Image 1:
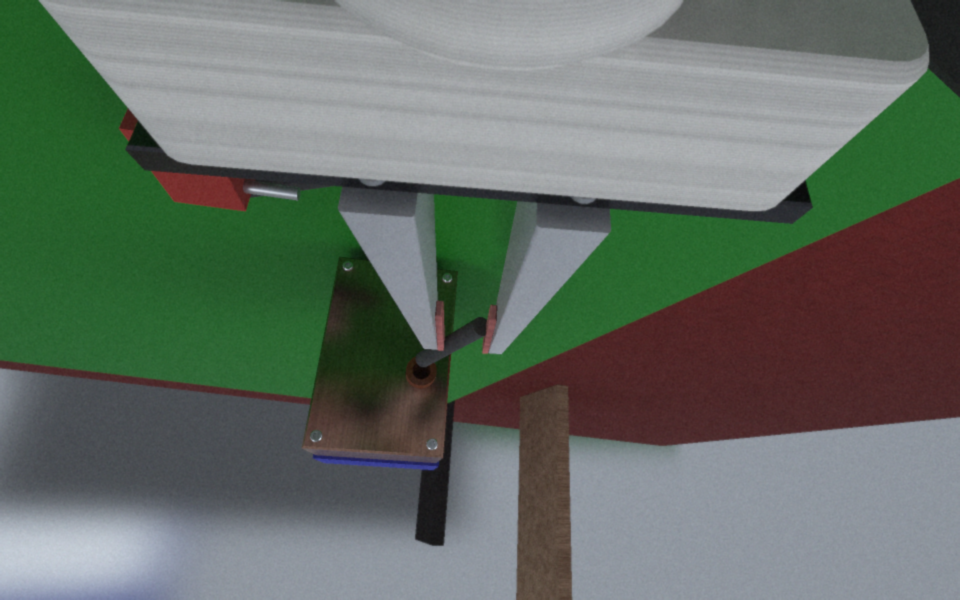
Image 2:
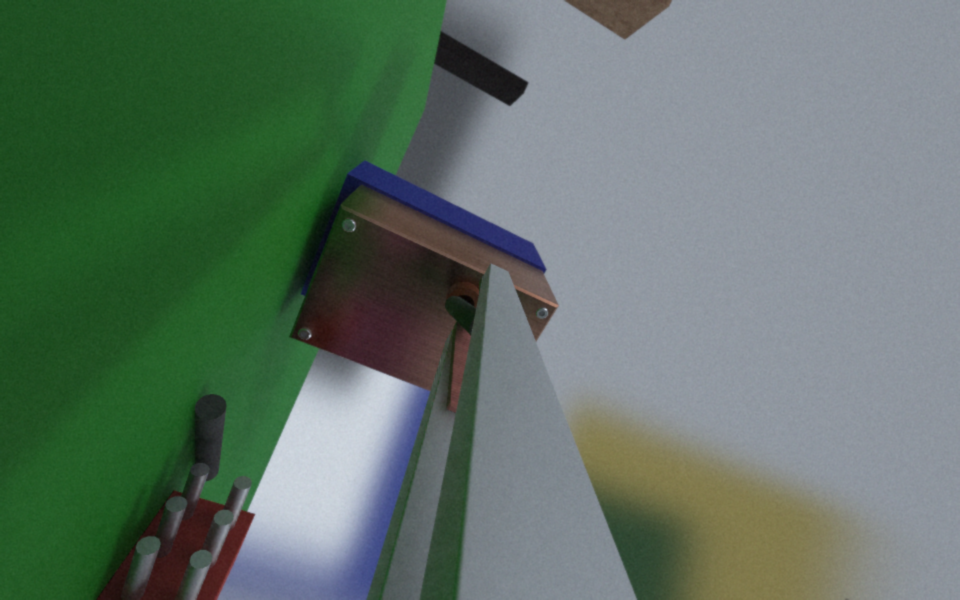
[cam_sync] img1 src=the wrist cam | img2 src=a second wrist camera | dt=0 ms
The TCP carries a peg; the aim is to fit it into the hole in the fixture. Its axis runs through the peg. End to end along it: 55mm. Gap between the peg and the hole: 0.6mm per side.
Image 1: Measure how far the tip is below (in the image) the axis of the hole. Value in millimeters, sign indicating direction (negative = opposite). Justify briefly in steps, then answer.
Tip at (423, 359), hole at (421, 370)
Gap along the axis ≈ 4.7 mm
Pushed straight in, it lands at (422, 361)
Its miss has a component of 8.6 px toward the top of the picture
Scale that way ≈ 2.09 px/mm
Offset = 8.6 / 2.09 = 4.1 mm
So: -4.1

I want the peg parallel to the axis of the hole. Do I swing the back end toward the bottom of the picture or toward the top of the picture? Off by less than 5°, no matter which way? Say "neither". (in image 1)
neither

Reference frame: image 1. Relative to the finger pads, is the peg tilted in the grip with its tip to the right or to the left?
Left

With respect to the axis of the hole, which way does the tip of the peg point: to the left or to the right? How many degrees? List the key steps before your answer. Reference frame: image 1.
Tip at (423, 359)
50 mm back along its center line: (475, 329)
If it were straight, that would be at (430, 323)
The difference has a component of 46.3 px to the right
At about 2.71 px/mm, that's 46.3 / 2.71 = 17.1 mm
Its back end leans asin(17.1 / 50) = 20° that way, so its tip points to the left
So: Left, 20°
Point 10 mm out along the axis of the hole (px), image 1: (422, 365)
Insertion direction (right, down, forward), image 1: [-0.17, 0.38, 0.91]
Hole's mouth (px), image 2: (463, 304)
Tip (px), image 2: (454, 305)
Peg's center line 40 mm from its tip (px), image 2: (473, 320)
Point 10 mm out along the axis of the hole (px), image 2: (464, 315)
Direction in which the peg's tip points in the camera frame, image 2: [-0.20, -0.11, 0.97]
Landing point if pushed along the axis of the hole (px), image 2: (454, 300)

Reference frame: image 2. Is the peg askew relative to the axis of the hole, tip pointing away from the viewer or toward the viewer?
Away
